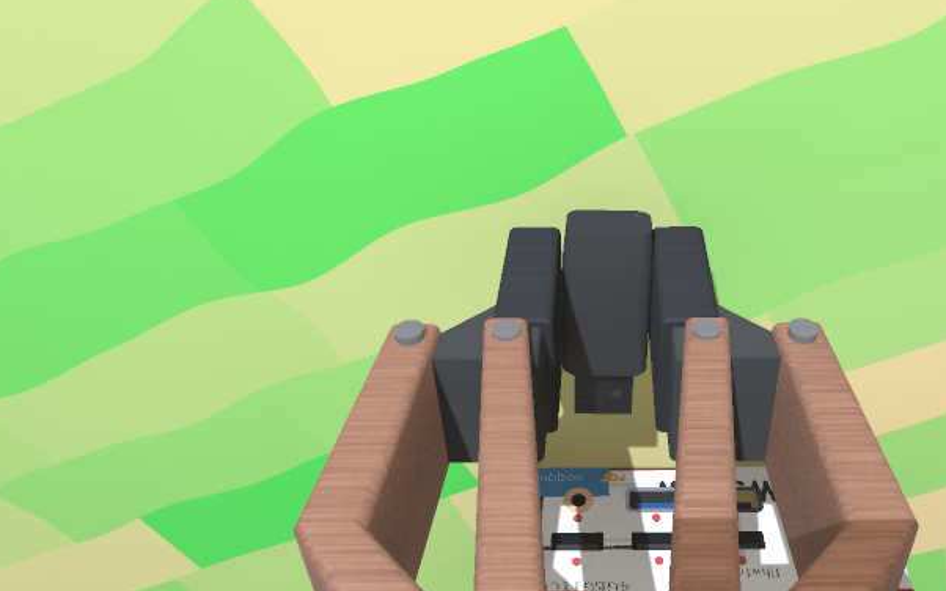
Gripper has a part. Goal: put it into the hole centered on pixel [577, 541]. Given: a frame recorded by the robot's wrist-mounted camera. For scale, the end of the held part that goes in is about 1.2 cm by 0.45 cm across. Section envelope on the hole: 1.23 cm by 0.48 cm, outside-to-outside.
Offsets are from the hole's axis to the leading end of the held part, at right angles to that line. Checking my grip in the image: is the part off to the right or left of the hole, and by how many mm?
Right, 6.3 mm

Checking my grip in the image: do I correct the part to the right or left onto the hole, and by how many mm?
Left, 6.3 mm

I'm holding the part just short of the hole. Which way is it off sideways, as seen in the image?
Right.

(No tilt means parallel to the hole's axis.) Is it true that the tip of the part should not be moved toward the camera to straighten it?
Yes

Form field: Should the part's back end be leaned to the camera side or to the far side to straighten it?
The back end should be leaned 5° to the camera side.

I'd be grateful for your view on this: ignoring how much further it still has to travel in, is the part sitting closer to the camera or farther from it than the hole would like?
farther

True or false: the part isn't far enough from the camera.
False

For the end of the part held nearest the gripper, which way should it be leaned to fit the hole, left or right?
left
